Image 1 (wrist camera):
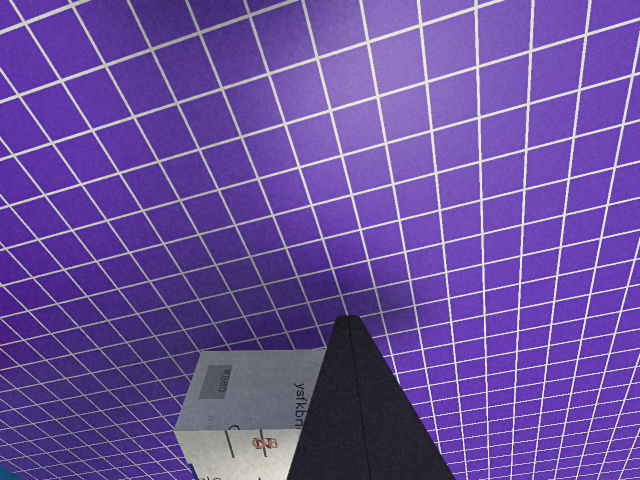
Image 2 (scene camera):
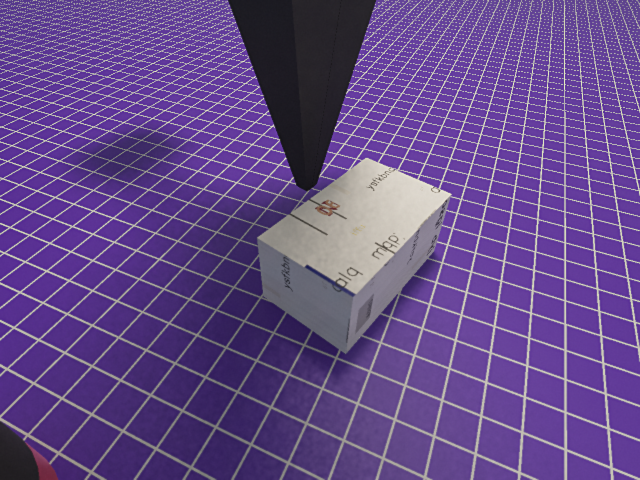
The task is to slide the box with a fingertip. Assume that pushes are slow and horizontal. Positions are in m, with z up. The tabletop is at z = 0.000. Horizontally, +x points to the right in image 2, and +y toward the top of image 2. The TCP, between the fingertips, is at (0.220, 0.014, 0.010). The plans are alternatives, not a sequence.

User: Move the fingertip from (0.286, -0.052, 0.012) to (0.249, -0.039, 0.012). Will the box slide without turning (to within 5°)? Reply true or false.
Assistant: true

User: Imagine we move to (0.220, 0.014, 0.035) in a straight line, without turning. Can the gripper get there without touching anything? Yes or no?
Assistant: Yes

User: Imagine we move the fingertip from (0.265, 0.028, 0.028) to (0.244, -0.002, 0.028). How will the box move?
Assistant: It slides, and turns counterclockwise by about 5° (seen from above).

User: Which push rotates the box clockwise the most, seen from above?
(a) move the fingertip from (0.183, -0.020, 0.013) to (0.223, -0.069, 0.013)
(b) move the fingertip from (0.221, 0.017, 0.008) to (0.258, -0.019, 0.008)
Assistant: (b)

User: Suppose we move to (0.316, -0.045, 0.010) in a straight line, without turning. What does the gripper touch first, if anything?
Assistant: The box

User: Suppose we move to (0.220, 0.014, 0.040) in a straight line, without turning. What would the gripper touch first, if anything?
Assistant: Nothing
